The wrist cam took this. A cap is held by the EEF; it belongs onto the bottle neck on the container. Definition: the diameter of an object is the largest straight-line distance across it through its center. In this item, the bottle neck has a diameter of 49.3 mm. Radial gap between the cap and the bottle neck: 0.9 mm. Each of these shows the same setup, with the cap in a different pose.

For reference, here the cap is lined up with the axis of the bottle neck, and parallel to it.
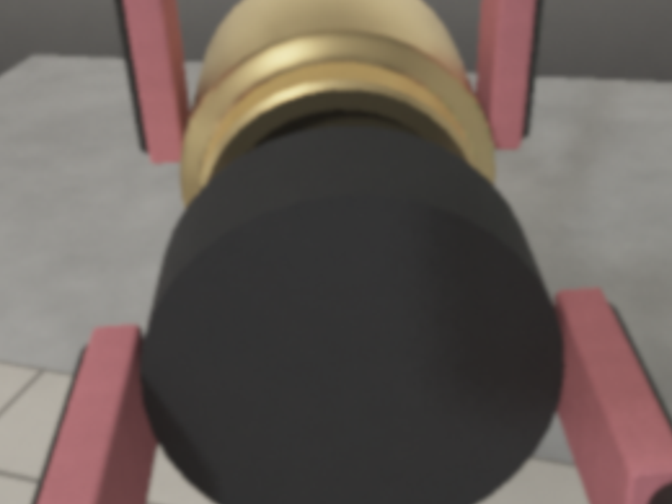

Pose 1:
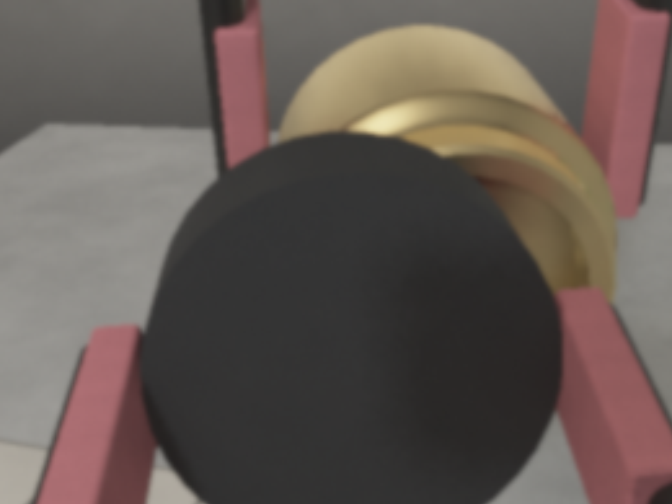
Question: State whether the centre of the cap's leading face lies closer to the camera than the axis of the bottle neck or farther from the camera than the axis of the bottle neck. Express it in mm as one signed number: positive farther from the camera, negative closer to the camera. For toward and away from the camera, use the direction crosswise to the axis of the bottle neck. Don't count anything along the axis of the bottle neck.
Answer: -4

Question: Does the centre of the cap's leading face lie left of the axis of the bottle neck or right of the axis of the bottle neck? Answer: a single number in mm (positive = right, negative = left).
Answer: -17
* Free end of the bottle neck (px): (459, 299)
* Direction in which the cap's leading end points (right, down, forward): [-0.09, -0.37, 0.92]

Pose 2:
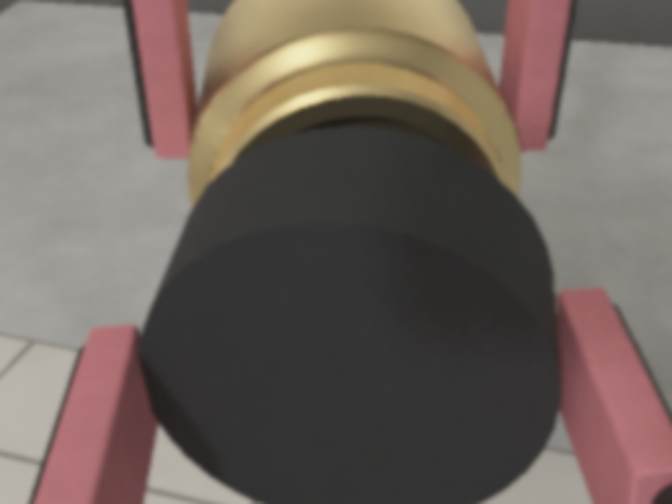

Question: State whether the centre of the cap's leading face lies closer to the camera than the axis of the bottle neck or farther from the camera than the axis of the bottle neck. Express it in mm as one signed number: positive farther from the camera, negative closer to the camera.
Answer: 0

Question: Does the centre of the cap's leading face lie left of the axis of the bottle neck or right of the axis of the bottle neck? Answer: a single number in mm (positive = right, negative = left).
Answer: 0
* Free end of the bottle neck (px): (360, 231)
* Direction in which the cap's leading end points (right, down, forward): [0.10, -0.63, 0.77]
